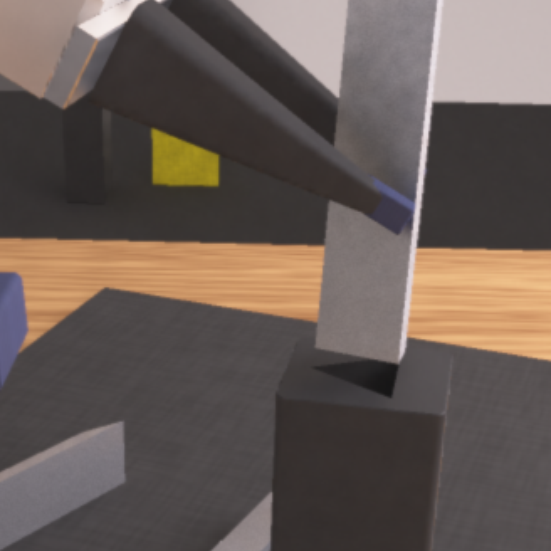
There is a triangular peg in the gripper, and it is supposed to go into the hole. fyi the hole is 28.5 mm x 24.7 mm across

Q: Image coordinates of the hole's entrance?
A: (367, 373)
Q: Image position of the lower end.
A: (372, 354)
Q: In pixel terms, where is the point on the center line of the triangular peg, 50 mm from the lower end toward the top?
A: (391, 172)
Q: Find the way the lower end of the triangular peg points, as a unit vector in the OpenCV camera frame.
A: [-0.08, 0.98, 0.18]
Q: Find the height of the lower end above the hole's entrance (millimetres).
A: 6.4 mm
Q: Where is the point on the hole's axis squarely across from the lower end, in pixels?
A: (368, 352)
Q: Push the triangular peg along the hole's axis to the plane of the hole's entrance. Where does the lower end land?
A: (371, 374)
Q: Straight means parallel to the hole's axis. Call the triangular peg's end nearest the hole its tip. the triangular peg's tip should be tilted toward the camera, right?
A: no
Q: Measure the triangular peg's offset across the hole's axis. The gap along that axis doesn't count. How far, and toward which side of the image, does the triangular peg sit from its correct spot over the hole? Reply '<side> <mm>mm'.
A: right 1.1mm
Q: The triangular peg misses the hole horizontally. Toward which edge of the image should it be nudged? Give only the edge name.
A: left
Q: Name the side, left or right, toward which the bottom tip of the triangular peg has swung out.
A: left
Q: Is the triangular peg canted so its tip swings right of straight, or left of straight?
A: Left
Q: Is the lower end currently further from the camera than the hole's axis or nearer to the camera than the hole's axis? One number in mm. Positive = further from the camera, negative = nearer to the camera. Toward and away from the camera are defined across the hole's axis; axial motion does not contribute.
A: -0.8
